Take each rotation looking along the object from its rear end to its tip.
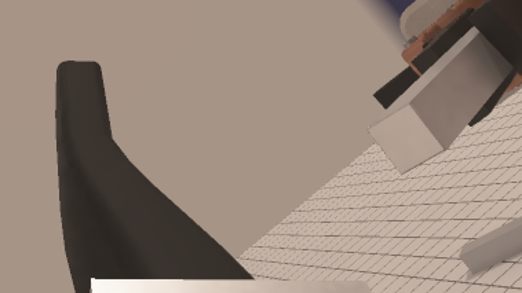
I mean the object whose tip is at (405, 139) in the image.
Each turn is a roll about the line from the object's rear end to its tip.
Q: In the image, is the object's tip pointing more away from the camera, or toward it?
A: toward

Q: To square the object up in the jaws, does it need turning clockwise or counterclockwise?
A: clockwise
